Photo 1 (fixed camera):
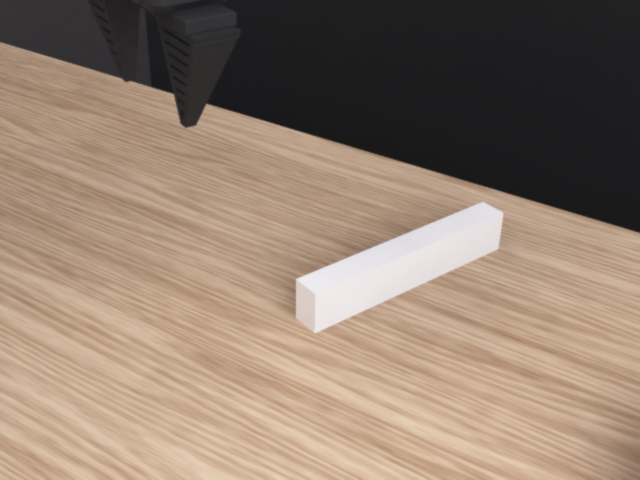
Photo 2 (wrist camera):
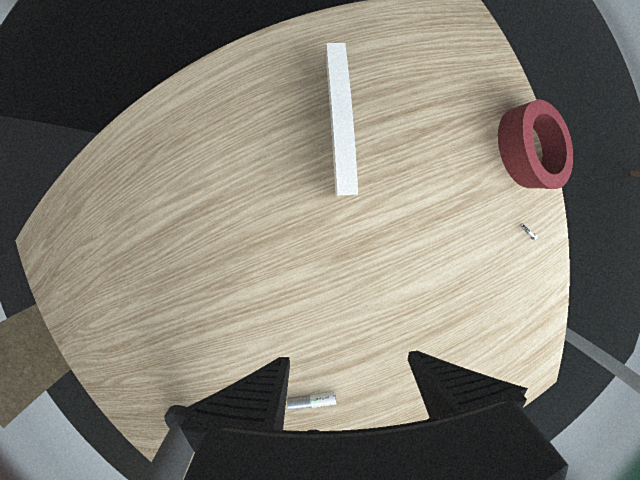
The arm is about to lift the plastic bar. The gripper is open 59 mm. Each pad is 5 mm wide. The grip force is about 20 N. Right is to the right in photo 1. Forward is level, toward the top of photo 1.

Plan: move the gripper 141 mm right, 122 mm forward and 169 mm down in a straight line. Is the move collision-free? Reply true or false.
false
